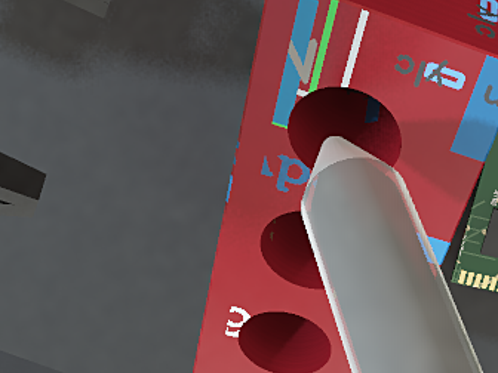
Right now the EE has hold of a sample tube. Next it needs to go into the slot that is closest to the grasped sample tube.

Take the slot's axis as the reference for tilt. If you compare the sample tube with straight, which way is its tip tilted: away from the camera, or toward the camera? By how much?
Away from the camera, 6.1 degrees
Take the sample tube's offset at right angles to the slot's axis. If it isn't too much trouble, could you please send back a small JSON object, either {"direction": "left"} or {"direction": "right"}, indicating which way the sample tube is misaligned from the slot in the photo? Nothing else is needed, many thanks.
{"direction": "left"}
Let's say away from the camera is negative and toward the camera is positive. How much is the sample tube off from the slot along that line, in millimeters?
+4.3 mm
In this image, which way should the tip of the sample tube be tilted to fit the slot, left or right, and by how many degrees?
Right, 17.5 degrees
